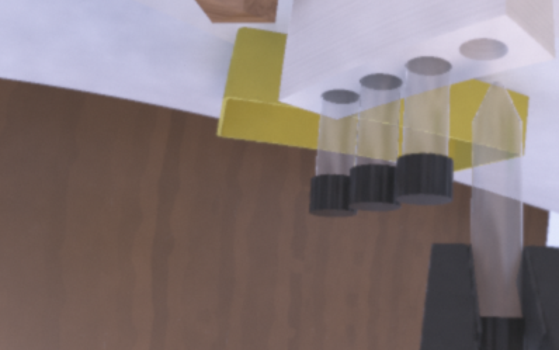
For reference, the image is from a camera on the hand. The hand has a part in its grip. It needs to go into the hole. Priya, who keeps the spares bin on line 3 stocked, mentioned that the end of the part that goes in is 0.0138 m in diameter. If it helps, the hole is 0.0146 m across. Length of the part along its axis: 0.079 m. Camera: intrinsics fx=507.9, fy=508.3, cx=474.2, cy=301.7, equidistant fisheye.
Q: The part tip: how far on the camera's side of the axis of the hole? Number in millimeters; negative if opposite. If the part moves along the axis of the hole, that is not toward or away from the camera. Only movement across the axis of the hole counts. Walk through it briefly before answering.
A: Tip at (497,84), hole at (483,49)
Gap along the axis ≈ 11.1 mm
Pushed straight in, it lands at (497,50)
Its miss has a component of 0.9 px away from the camera
Scale that way ≈ 1.54 px/mm
Offset = 0.9 / 1.54 = 0.6 mm
=> -0.6
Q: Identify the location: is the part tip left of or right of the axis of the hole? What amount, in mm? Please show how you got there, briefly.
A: Tip at (497,84), hole at (483,49)
Gap along the axis ≈ 11.1 mm
Pushed straight in, it lands at (497,50)
Its miss has a component of 13.6 px right
Scale that way ≈ 3.42 px/mm
Offset = 13.6 / 3.42 = 4.0 mm
=> Right, 4.0 mm
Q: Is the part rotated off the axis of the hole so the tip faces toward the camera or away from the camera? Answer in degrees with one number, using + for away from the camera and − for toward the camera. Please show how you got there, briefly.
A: If it were straight, the part would be seen about 66° from end-on
It's seen about 63° from end-on
Its back end leans 66 - 63 = 3° toward the camera, so its tip points away from the camera
=> 3
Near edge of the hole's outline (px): (483,38)
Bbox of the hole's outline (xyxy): [458, 38, 508, 60]
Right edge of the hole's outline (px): (508,50)
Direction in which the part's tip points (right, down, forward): [0.01, -1.00, 0.04]
